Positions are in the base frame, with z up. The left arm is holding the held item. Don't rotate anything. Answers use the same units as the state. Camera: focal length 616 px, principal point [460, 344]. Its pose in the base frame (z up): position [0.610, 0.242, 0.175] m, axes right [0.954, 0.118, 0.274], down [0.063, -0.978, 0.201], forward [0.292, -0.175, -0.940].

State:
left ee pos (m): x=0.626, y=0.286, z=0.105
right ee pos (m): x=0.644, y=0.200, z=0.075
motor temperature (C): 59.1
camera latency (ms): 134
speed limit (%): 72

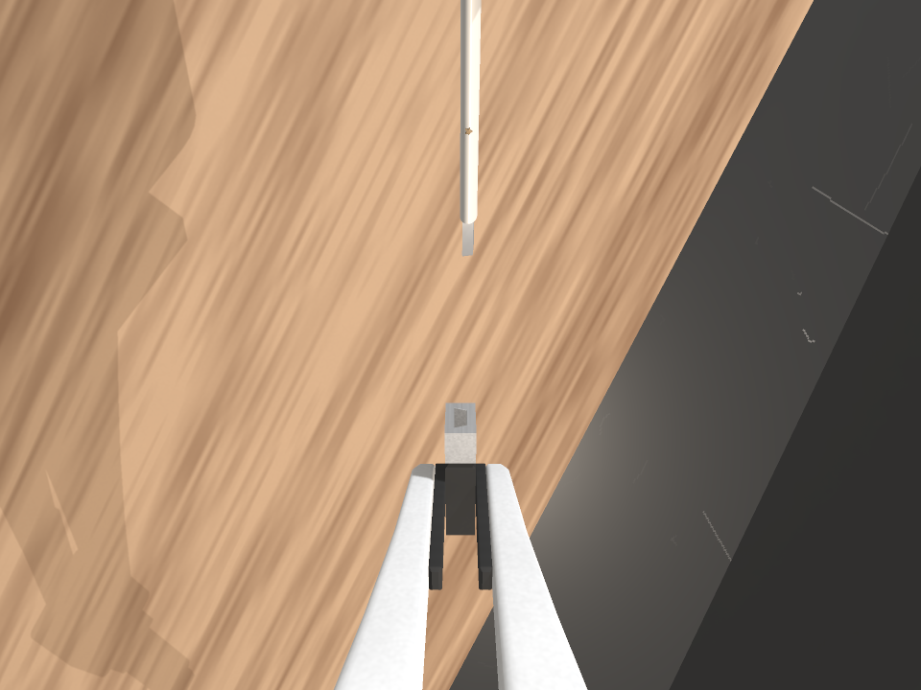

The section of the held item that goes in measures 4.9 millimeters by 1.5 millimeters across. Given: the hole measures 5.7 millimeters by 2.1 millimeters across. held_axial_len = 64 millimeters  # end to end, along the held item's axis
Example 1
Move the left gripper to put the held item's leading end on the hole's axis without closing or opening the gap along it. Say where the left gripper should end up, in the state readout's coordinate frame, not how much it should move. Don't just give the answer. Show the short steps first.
Now at x=0.626, y=0.286, z=0.105
Move by x=-0.001, y=0.000, z=0.000
x: 0.626 - 0.001 = 0.625
y: 0.286 + 0.000 = 0.286
z: 0.105 + 0.000 = 0.105
So: x=0.625, y=0.286, z=0.105
